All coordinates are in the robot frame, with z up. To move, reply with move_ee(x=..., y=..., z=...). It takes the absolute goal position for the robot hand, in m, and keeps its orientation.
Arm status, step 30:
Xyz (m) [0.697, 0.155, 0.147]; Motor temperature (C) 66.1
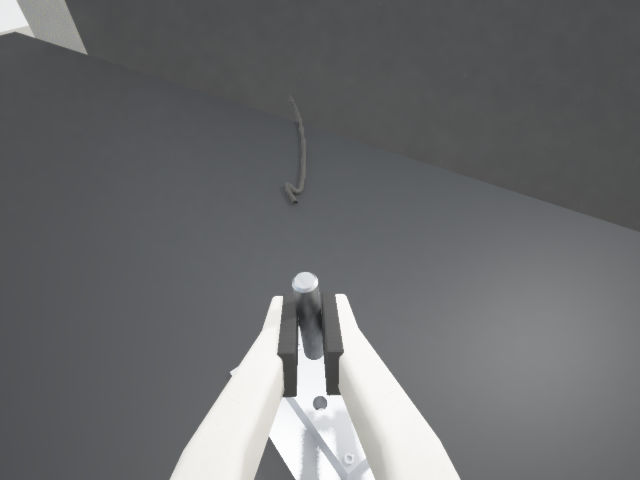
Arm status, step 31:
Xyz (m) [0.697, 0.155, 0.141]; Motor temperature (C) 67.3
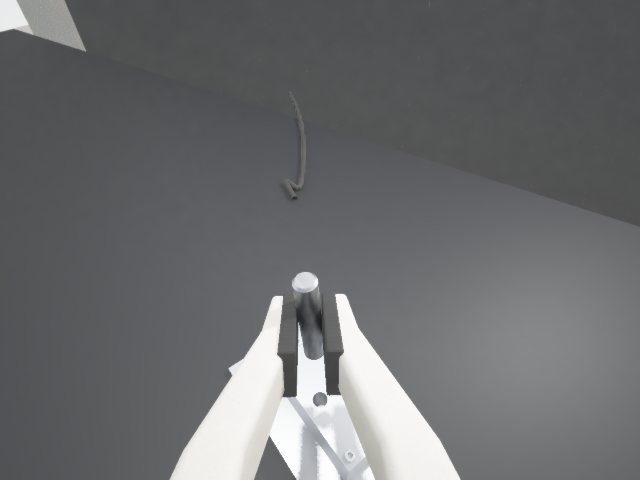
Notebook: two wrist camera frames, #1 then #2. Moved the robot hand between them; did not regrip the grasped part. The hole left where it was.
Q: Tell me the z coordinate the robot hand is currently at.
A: 0.141 m
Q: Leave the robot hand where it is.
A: move_ee(x=0.697, y=0.155, z=0.141)
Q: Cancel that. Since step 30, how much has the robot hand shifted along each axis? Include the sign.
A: [0.000, 0.000, -0.006]
